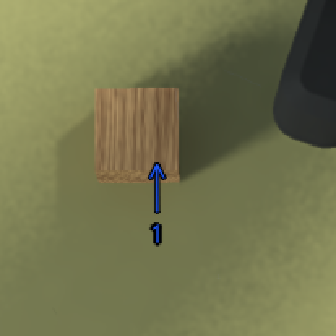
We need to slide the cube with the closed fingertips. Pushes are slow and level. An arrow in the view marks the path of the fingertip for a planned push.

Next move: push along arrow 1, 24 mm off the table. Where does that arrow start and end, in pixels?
From [157, 211] to [156, 164]

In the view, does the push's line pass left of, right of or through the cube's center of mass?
Right of it

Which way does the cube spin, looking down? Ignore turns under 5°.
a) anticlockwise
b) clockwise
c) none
a
